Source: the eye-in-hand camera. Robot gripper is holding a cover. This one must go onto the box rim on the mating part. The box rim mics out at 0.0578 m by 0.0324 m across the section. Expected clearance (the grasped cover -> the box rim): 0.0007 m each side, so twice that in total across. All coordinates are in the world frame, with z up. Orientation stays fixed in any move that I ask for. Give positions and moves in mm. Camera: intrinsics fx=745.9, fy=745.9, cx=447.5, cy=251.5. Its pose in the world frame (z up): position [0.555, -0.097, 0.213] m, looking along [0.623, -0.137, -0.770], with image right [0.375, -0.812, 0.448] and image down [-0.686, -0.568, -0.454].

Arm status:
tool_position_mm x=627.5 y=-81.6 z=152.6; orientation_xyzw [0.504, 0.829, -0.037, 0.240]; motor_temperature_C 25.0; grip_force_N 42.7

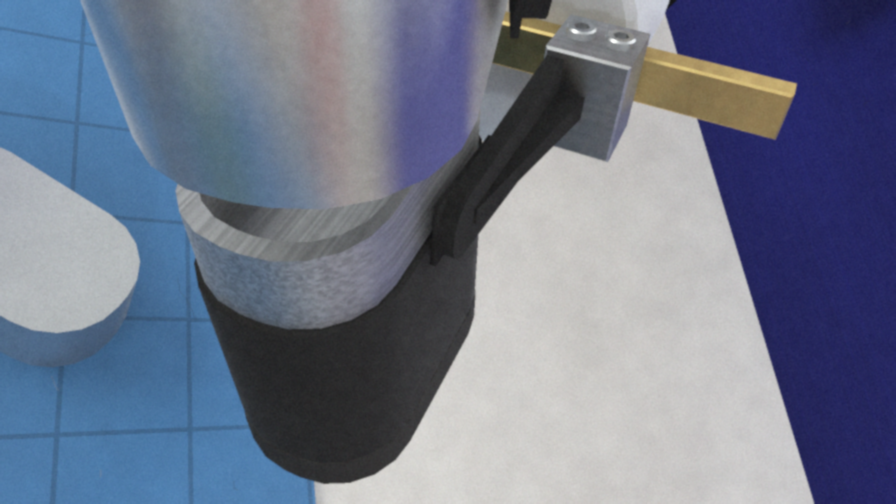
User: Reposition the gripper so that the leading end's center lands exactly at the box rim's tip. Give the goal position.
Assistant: x=636.0 y=-86.0 z=128.9
